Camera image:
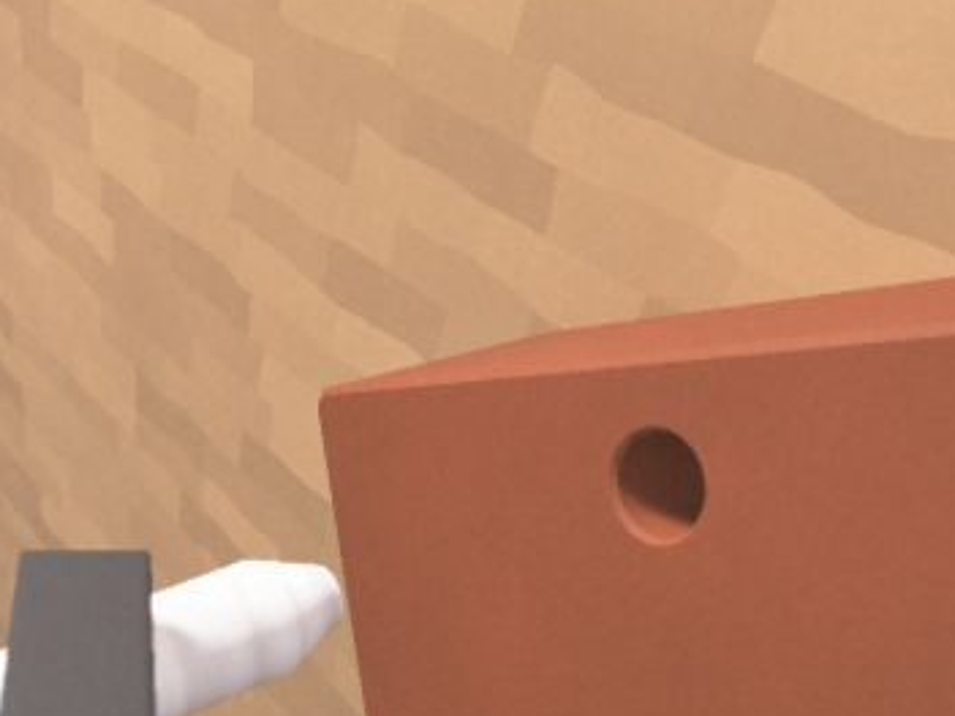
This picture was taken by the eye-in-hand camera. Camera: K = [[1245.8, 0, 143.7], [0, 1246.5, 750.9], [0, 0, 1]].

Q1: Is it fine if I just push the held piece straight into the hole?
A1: Not yet. Swing the held piece's rear end 3° up in the image and 3° towards the camera, pivoting on its tip. Then guide it straight in.
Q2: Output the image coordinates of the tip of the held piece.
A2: (325, 595)
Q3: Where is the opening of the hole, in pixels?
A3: (655, 486)
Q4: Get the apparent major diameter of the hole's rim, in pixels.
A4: 109 px
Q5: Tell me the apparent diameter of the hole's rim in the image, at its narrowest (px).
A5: 86 px
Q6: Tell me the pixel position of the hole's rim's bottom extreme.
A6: (670, 539)
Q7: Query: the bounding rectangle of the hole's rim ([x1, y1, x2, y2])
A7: [613, 432, 701, 540]
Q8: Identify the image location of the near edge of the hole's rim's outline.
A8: (698, 472)
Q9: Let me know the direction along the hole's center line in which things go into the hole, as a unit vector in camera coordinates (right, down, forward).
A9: [0.87, -0.31, 0.37]
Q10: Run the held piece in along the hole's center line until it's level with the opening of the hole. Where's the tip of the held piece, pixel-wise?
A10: (656, 487)
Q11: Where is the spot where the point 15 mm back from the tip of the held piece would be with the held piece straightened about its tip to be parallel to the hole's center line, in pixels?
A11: (179, 643)
